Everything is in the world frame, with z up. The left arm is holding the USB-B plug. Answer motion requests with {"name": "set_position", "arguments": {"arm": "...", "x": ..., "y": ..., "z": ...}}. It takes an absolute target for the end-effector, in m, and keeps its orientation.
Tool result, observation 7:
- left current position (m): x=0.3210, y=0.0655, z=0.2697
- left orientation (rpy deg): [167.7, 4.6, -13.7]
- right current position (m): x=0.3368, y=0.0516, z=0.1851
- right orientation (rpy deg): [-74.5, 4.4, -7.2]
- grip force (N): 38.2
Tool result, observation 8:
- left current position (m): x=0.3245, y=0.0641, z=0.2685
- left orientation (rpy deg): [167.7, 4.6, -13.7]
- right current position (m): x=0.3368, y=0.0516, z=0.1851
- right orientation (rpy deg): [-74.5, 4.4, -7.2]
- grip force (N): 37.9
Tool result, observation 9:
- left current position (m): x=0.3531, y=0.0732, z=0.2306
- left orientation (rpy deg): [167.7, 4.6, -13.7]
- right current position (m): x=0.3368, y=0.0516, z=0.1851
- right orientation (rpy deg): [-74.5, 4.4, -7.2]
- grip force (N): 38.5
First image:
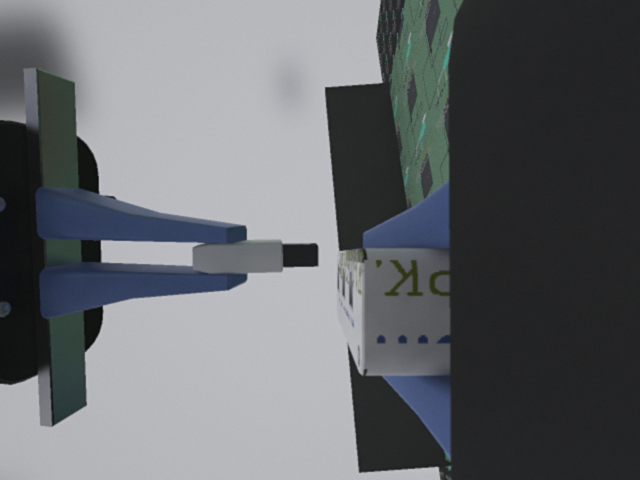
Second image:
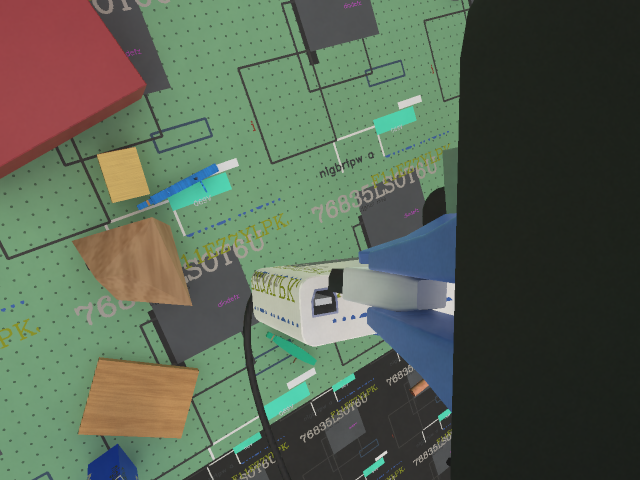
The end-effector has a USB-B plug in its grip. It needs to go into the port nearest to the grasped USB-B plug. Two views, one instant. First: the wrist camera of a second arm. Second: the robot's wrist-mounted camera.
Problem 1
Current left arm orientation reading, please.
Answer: [167.7, 4.6, -13.7]
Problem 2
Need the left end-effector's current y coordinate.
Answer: 0.0732 m
